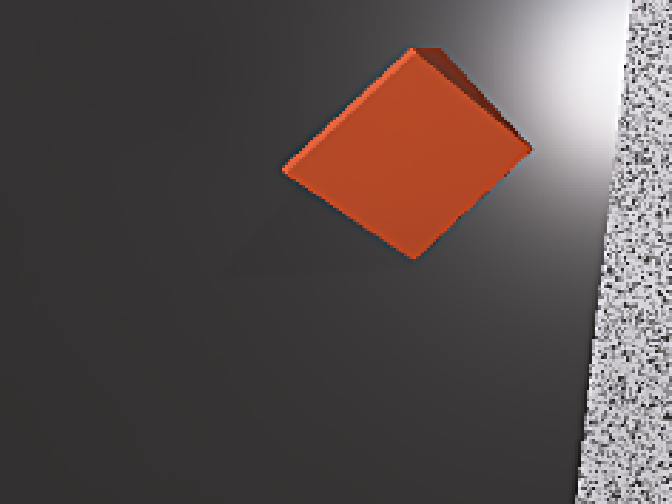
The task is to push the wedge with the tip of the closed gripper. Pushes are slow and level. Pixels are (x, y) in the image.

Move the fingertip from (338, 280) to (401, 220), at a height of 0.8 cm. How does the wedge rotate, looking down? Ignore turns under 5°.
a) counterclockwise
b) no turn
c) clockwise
a
